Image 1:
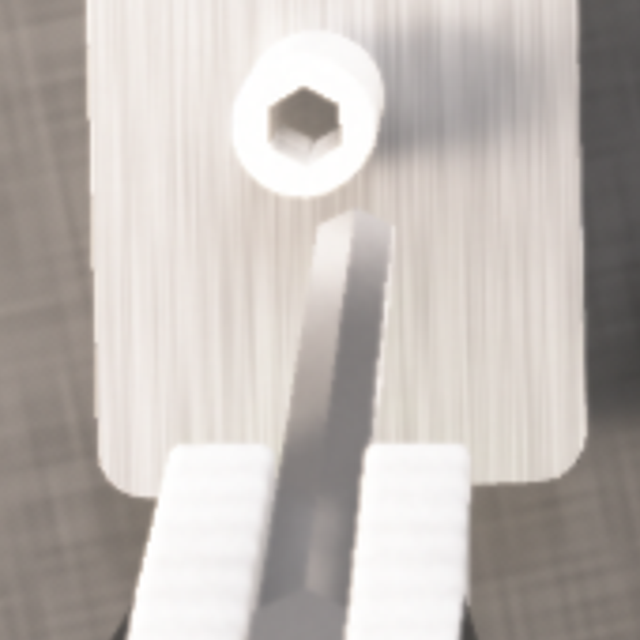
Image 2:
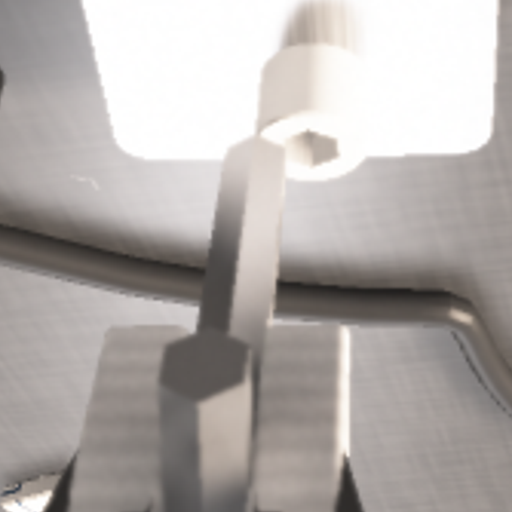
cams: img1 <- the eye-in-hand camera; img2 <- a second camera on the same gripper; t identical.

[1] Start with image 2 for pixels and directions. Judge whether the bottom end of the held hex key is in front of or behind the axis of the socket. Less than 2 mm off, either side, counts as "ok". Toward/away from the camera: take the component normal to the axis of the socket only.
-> in front
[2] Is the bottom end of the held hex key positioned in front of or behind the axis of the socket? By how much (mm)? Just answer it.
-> in front, 8.6 mm
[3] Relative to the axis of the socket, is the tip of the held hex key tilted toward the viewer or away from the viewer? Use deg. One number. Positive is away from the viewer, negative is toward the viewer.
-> 19
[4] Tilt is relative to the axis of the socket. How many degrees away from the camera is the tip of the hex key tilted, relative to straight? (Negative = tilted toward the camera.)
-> 19°
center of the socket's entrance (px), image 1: [304, 126]
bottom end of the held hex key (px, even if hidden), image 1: [356, 239]
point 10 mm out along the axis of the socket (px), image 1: [293, 154]
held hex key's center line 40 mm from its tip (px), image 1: [312, 579]
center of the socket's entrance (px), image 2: [310, 149]
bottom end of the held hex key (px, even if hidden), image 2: [256, 158]
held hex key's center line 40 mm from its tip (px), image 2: [221, 435]
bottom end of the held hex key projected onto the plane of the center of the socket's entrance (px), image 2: [260, 106]
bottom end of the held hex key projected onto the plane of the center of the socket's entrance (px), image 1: [362, 215]
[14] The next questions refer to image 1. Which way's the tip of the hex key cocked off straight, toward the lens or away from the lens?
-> Toward
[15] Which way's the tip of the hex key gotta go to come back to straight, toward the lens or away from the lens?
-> Away
